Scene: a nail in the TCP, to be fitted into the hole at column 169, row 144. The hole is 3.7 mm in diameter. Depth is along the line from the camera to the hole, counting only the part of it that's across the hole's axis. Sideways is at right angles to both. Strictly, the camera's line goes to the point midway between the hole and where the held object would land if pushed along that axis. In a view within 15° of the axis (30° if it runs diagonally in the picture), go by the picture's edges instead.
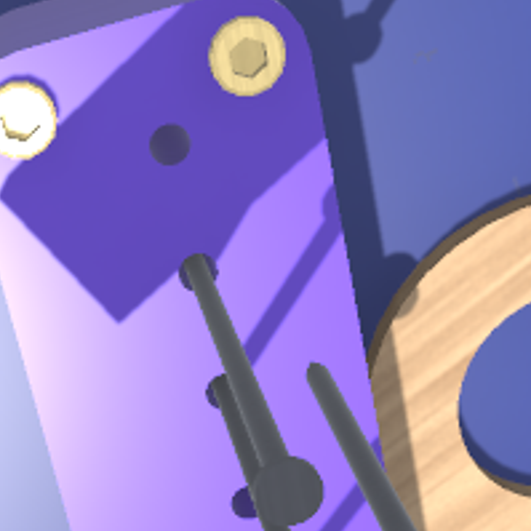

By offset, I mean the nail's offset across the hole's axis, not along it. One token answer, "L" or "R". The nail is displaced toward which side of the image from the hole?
R

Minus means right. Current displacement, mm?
-2 mm

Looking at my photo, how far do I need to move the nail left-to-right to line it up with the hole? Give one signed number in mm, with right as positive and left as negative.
-2 mm

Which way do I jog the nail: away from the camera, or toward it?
toward

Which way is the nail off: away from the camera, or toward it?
away
